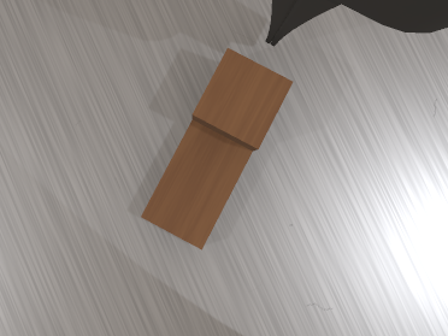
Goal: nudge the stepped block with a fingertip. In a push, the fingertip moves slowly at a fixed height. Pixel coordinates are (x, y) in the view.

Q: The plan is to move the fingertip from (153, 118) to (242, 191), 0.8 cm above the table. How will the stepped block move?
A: It slides, and turns counterclockwise by about 50° (seen from above).
